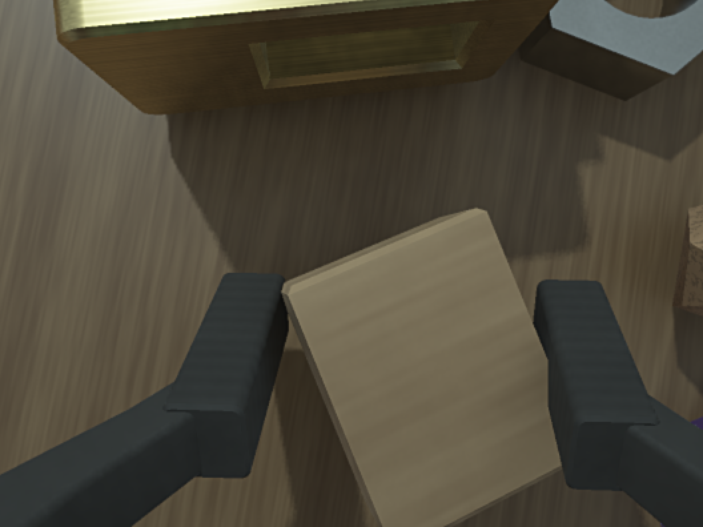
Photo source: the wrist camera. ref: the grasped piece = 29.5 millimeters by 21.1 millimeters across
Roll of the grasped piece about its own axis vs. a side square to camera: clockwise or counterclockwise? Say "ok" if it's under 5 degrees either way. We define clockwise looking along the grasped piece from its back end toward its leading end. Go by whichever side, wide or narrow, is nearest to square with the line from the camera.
Clockwise
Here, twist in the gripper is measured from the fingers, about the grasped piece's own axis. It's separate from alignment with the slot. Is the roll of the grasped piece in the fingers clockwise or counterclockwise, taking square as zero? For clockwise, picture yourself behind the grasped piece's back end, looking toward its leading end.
Clockwise
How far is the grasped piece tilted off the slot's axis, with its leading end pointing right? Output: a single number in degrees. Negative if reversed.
-15
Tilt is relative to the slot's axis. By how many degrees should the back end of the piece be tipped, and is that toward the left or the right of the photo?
15°, toward the left.
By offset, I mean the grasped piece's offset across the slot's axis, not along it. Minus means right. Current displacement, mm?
3 mm
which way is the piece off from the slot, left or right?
left
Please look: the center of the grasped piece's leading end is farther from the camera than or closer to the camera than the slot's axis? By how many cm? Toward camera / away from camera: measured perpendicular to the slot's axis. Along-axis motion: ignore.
Farther, 0.1 cm
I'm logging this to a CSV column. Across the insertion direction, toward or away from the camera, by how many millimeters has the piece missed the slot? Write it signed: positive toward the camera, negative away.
-1
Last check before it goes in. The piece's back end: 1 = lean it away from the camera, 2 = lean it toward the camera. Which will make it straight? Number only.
2
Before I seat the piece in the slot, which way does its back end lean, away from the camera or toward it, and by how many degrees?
Away from the camera, by 4 degrees.
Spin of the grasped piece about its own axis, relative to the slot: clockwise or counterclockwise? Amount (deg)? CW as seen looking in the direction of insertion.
Clockwise, 7 degrees
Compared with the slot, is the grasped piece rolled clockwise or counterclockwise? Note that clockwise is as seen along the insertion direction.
Clockwise
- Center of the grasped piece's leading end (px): (373, 247)
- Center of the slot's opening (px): (368, 57)
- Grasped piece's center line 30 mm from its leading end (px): (450, 435)
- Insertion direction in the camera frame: [-0.13, -0.99, 0.07]
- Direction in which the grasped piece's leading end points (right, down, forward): [-0.38, -0.93, 0.00]
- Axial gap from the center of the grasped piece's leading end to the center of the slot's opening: 2.8 cm
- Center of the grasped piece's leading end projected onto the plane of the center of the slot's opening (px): (350, 62)
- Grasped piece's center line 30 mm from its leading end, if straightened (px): (399, 452)
